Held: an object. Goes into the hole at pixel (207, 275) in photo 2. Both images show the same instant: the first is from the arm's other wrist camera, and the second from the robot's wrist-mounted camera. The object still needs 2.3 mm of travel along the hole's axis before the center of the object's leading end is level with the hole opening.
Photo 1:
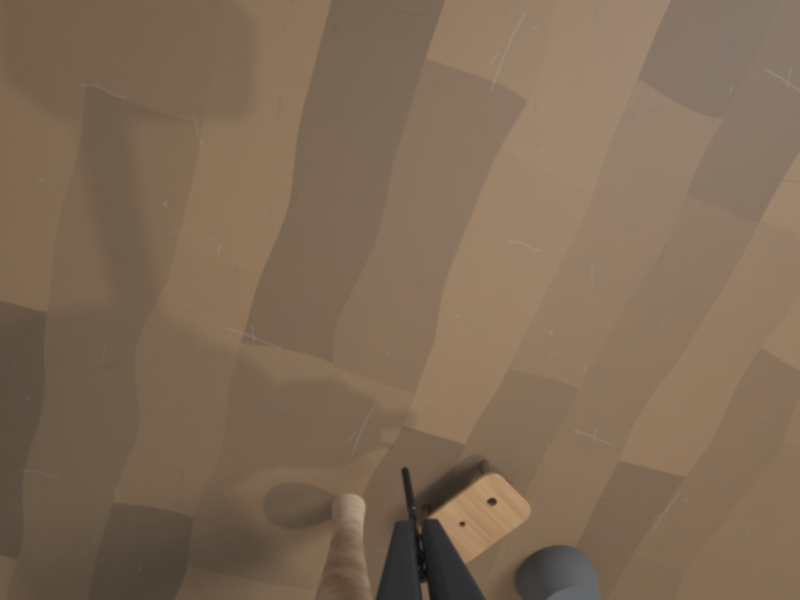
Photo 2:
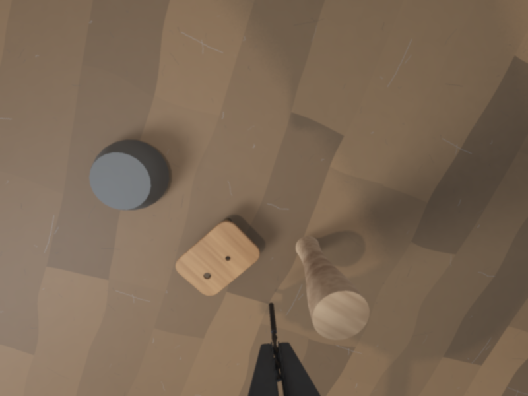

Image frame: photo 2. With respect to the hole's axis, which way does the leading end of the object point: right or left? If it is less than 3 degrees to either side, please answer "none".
none
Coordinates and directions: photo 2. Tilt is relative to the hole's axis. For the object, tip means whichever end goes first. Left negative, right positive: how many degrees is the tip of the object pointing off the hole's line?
2°
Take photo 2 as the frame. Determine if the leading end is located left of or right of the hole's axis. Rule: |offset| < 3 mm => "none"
Right
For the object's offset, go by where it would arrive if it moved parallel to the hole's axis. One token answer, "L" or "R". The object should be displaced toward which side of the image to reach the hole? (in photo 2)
L
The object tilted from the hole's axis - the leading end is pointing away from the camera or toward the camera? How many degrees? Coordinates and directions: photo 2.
1 degree toward
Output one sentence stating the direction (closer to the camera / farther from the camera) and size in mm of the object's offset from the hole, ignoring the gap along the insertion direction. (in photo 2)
The object is 19.5 mm farther from the camera.
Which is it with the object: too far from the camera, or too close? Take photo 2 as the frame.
Too far from the camera, 19.5 mm.
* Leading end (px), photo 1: (404, 470)
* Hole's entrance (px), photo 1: (491, 502)
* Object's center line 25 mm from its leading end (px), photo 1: (412, 513)
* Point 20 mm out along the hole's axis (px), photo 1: (505, 538)
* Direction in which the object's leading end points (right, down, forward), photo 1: [-0.10, -0.26, 0.96]
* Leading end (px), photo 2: (271, 304)
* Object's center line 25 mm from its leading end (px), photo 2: (274, 334)
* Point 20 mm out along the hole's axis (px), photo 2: (202, 295)
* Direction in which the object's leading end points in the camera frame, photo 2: [-0.04, -0.31, 0.95]
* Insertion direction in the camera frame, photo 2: [-0.07, -0.28, 0.96]
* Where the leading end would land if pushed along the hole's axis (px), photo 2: (270, 302)
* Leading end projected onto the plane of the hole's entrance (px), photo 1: (404, 466)
